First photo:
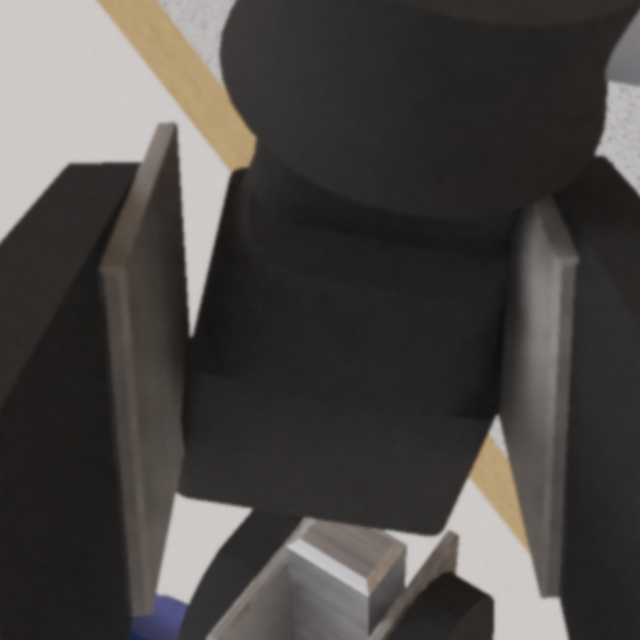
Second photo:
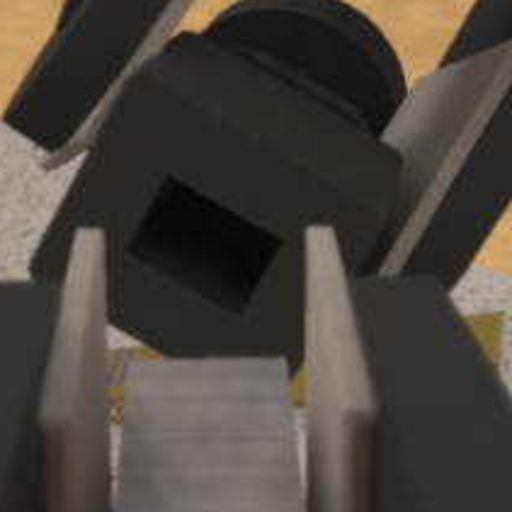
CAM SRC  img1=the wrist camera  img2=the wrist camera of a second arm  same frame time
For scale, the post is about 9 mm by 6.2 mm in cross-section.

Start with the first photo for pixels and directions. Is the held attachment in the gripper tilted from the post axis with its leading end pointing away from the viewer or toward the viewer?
away
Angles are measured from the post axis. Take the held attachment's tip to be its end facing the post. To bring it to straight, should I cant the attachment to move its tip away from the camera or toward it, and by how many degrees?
Tip toward the camera, 5°
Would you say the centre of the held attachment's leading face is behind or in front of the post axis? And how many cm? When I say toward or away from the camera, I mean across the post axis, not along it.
in front, 0.20 cm
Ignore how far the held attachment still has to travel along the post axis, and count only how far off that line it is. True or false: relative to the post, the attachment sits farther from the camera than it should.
False
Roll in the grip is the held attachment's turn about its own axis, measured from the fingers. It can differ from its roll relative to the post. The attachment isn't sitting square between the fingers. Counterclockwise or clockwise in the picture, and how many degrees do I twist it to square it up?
Counterclockwise, 8°
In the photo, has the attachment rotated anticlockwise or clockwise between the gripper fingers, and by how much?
It has rotated 8° clockwise between the fingers.
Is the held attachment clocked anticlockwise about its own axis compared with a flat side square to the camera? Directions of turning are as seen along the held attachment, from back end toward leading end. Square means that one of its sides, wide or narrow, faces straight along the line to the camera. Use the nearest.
yes
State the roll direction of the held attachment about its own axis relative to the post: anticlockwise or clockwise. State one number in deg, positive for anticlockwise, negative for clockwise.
29
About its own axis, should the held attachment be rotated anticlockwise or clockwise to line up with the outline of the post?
clockwise
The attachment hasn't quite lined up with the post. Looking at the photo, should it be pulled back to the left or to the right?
It should be pulled back to the right.
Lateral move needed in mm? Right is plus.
1.6 mm
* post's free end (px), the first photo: [347, 540]
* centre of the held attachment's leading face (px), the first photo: [323, 417]
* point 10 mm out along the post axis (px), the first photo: [346, 479]
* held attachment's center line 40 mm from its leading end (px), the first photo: [423, 49]
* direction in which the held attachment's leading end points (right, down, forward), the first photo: [-0.21, 0.62, 0.75]
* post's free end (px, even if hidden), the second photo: [208, 402]
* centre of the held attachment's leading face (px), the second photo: [203, 246]
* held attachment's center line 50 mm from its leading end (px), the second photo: [294, 101]
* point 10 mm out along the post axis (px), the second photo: [207, 341]
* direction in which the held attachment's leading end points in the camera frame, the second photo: [-0.09, 0.32, -0.94]
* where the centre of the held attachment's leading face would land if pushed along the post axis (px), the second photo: [205, 362]
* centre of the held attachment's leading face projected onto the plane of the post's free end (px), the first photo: [329, 560]
